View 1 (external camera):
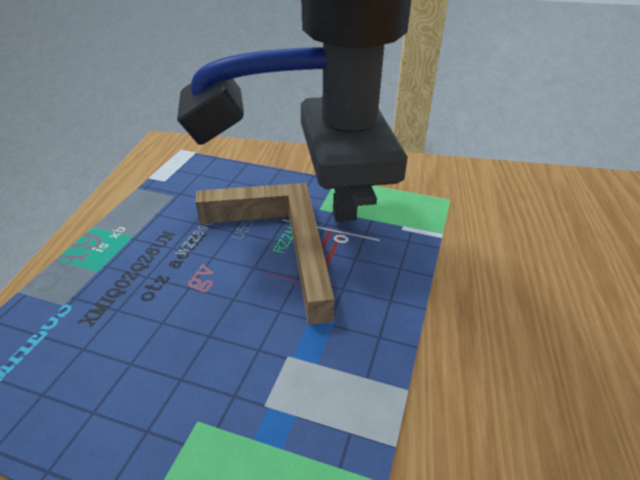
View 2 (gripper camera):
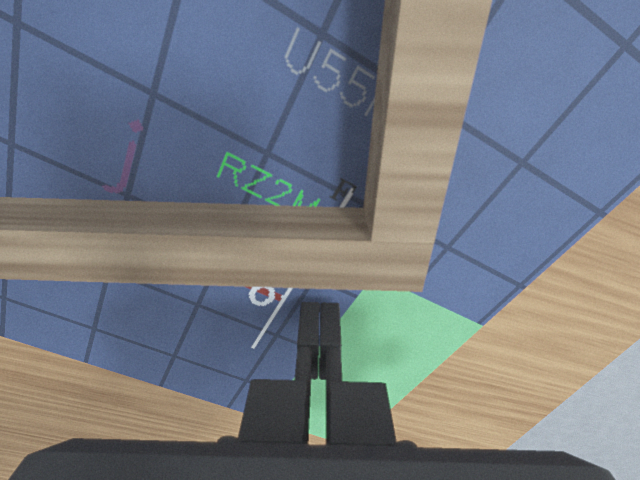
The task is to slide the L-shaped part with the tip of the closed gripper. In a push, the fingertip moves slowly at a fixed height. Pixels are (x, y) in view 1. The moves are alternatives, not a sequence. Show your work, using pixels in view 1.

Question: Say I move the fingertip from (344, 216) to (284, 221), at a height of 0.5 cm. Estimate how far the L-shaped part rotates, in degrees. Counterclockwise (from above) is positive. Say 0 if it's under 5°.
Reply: Center of mass: (283, 229)
Looking along the push, its line passes 1.7 cm right of the center of mass.
Pushing on the right turns it counterclockwise.
Answer: 18

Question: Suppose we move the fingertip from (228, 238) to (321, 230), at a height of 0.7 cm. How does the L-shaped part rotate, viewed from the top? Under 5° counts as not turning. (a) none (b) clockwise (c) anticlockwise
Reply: Center of mass: (283, 229)
Looking along the push, its line passes 0.1 cm right of the center of mass.
That leaves almost no lever to turn it.
Answer: a

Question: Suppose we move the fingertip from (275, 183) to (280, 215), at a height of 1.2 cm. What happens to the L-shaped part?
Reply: Center of mass: (283, 229)
Looking along the push, its line passes 0.1 cm right of the center of mass.
That leaves almost no lever to turn it.
Answer: It slides along with almost no turn.

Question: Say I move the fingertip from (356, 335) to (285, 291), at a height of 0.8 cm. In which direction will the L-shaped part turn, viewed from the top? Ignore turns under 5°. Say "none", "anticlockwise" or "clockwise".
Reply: Center of mass: (283, 229)
Looking along the push, its line passes 4.8 cm left of the center of mass.
Pushing on the left turns it clockwise.
Answer: clockwise

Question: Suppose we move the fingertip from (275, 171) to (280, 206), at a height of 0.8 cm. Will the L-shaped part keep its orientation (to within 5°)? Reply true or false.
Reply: Center of mass: (283, 229)
Looking along the push, its line passes 0.1 cm left of the center of mass.
That leaves almost no lever to turn it.
Answer: true

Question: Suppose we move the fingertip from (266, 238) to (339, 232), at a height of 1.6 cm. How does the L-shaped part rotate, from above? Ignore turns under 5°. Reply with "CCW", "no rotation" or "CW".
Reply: Center of mass: (283, 229)
Looking along the push, its line passes 1.7 cm right of the center of mass.
Pushing on the right turns it counterclockwise.
Answer: CCW
